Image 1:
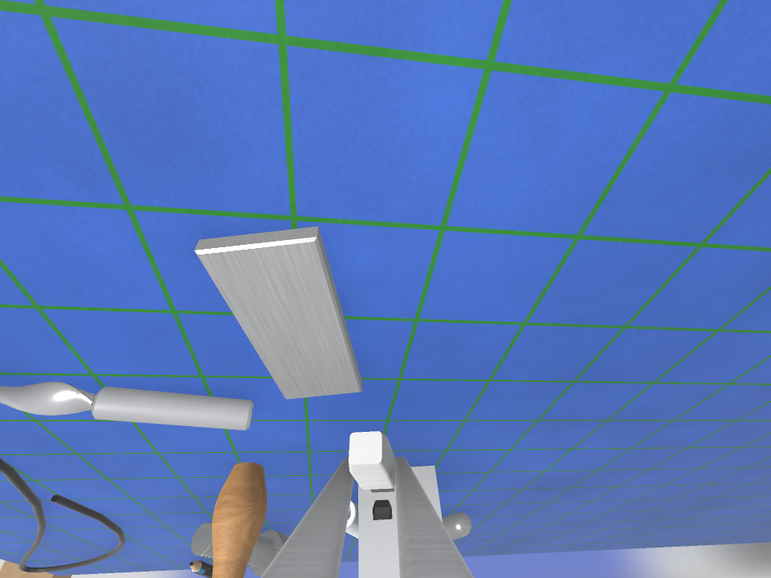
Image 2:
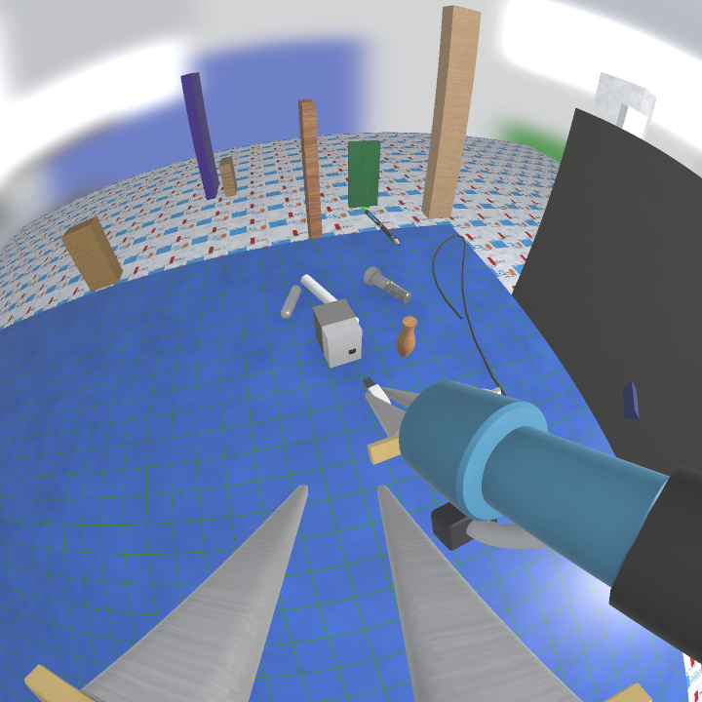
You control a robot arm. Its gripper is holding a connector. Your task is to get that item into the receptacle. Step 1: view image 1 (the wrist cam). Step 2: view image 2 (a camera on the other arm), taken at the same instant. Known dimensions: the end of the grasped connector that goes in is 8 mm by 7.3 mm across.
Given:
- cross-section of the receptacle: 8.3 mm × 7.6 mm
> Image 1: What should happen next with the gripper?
Swing the connector's back end 8 degrees right and 3 degrees toward the top of the picture, pivoting on its leading end. Turn it 3 degrees counterclockwise, as seen from its back end. Shift the connector 0.6 mm left. Then push it straight in.
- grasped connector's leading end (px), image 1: (383, 481)
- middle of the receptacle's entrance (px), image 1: (382, 509)
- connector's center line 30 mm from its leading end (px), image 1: (369, 454)
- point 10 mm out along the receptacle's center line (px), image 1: (382, 503)
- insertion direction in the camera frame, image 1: [0.00, 0.69, 0.72]
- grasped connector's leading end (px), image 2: (365, 380)
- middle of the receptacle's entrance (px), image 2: (352, 351)
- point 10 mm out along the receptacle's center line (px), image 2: (355, 358)
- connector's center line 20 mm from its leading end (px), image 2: (376, 395)
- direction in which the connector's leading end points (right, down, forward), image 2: [-0.49, -0.66, 0.57]
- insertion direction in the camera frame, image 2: [-0.37, -0.73, 0.58]
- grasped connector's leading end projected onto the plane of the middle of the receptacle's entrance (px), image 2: (351, 351)
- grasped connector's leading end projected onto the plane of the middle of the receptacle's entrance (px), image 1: (383, 508)
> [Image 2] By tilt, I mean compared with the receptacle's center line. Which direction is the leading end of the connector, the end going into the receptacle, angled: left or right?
left
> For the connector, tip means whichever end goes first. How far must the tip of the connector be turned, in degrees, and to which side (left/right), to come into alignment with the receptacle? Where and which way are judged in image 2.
8 degrees, right
